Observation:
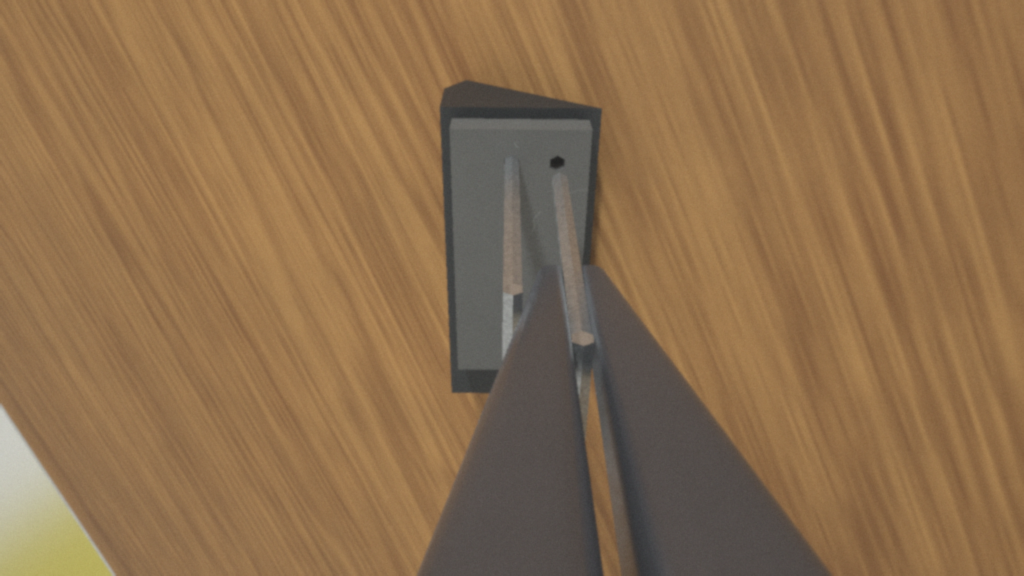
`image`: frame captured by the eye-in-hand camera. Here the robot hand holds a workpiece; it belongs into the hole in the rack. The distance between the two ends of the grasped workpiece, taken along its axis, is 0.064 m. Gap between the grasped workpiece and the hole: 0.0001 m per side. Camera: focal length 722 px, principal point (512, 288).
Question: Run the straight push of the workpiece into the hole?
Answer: Yes. It's lined up and straight, so slide it straight in.
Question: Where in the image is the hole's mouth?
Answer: (557, 163)
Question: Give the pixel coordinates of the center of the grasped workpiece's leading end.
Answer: (559, 179)
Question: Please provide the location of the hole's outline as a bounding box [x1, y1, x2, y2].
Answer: [549, 156, 564, 171]
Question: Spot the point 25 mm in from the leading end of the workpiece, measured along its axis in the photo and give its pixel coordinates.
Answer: (566, 231)
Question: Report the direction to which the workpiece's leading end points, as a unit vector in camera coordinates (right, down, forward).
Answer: [0.00, -0.53, 0.85]
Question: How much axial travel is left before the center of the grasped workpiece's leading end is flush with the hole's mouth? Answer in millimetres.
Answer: 9.3 mm
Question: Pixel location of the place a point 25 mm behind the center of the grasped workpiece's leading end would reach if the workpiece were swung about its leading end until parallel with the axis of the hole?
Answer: (567, 231)
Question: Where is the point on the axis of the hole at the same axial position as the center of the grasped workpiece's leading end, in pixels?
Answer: (559, 179)
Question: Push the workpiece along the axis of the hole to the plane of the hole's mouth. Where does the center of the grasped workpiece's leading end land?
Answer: (557, 163)
